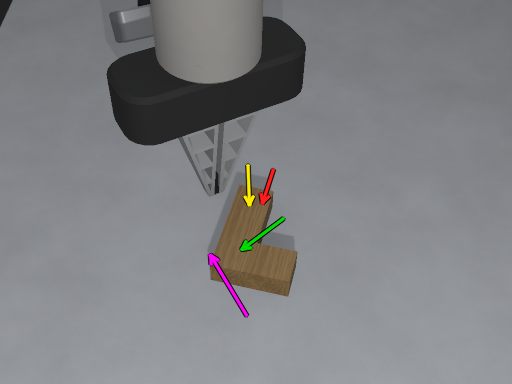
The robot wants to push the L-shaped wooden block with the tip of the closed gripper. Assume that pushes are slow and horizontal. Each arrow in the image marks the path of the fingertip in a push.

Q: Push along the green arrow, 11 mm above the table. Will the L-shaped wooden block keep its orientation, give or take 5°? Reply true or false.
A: false
